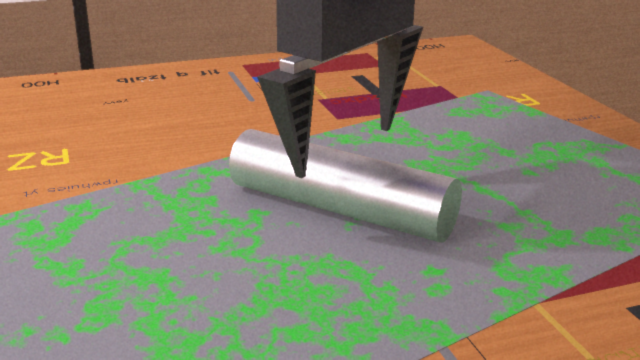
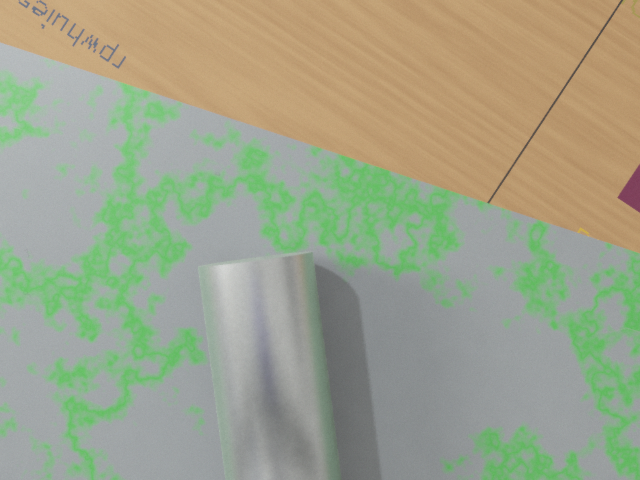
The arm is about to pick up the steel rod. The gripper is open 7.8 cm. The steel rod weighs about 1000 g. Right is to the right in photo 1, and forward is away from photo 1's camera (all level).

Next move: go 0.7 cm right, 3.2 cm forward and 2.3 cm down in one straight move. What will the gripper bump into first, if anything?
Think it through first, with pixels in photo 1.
Path of the gripper's tip: [346, 151] to [354, 164]
Height above the table: 3.7 cm to 1.4 cm
After 2.8 cm, a finger hits the steel rod at [308, 182].
Answer: The steel rod
